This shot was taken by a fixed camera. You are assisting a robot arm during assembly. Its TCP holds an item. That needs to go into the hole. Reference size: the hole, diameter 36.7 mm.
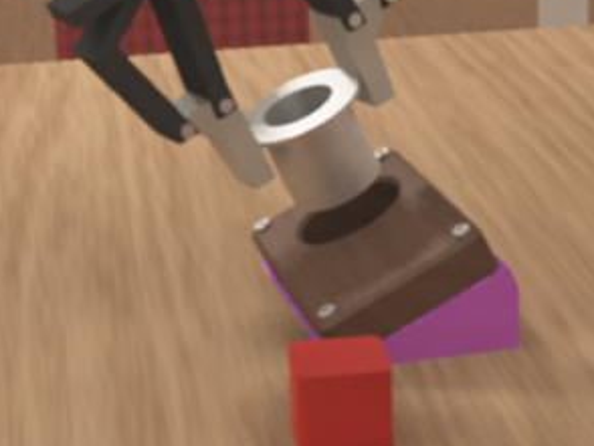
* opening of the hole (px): (348, 209)
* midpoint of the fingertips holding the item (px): (315, 136)
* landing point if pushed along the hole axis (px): (350, 207)
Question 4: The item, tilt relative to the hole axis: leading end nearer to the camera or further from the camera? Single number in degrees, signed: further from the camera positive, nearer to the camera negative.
4
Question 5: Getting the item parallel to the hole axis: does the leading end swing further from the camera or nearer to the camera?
nearer
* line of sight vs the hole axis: 67 degrees
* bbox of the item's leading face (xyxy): [294, 156, 380, 211]
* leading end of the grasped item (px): (336, 183)
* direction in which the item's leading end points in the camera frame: [0.41, 0.80, 0.43]
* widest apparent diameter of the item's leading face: 94 px
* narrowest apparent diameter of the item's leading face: 40 px
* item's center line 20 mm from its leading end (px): (312, 134)
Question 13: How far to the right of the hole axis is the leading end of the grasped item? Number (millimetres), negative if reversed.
0.8
